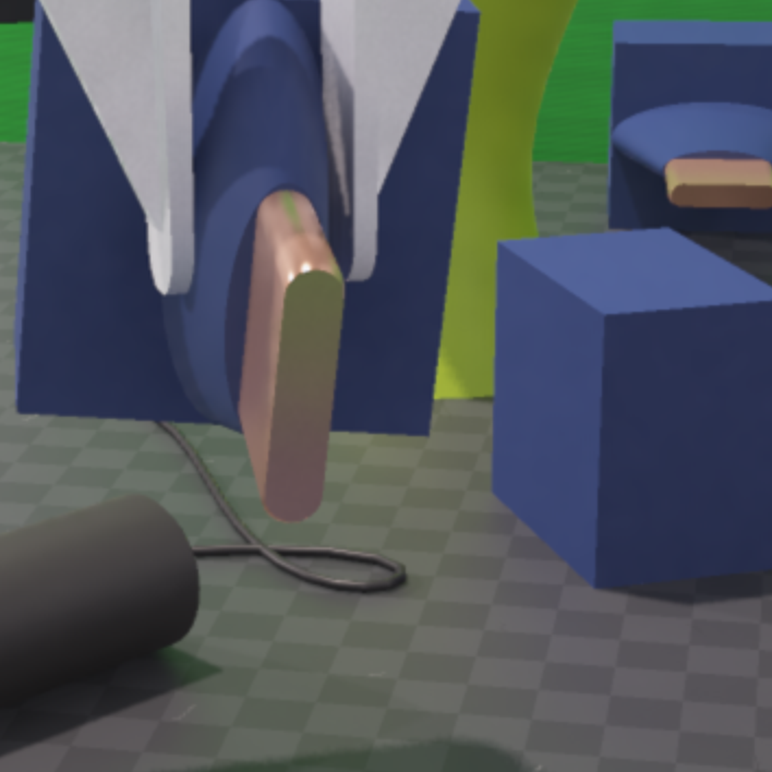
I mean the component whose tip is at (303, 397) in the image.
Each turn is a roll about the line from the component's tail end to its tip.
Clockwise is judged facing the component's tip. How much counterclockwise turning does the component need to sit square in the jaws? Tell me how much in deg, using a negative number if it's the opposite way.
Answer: 5

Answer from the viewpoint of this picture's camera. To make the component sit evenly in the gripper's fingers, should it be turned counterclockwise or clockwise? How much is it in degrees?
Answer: counterclockwise, 5 degrees
